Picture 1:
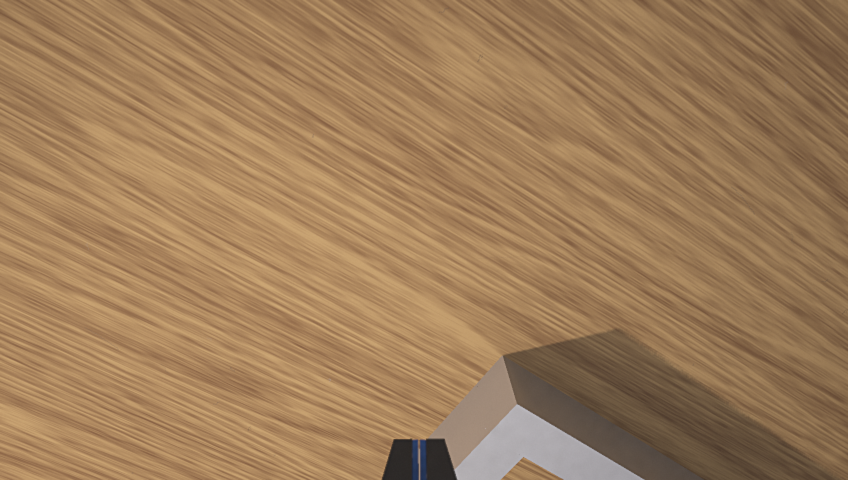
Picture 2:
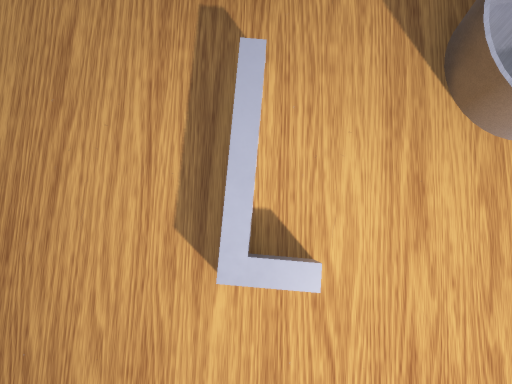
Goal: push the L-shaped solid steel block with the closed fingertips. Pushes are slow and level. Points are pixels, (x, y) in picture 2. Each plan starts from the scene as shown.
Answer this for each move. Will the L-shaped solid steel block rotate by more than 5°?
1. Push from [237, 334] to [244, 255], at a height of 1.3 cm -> No.
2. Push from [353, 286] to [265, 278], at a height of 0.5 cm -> Yes.
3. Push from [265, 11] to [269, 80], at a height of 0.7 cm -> No.
